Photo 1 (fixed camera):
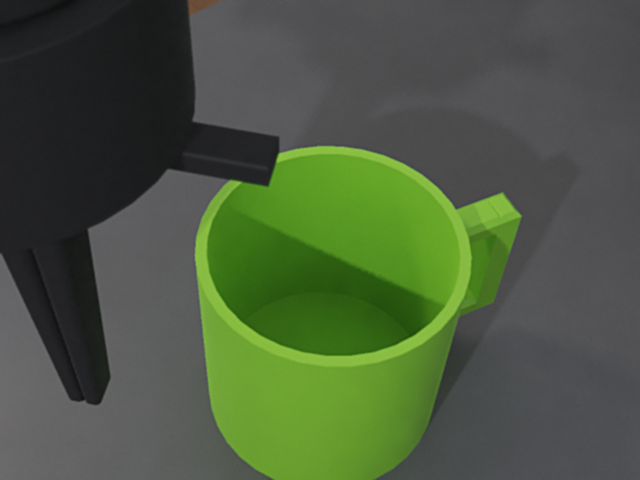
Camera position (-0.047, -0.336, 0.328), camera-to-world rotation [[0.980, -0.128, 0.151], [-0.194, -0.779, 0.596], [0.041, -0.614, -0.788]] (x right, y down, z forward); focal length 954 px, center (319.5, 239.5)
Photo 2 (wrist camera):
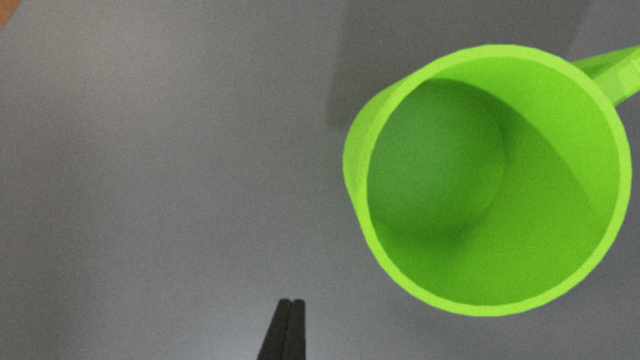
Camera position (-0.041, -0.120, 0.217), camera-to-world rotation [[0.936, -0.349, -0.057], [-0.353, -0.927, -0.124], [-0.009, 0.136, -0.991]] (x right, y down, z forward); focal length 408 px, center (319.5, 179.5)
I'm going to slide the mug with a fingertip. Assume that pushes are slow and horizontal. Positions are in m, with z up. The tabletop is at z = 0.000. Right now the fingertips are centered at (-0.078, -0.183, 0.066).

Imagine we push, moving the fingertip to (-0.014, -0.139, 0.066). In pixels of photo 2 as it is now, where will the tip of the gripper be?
(410, 148)

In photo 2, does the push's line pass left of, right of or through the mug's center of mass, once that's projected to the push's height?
Left of it

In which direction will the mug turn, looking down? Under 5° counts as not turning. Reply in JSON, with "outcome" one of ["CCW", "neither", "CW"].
{"outcome": "CW"}

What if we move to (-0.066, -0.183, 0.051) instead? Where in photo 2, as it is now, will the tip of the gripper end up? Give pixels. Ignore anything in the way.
(320, 285)

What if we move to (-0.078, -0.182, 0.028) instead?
(297, 273)
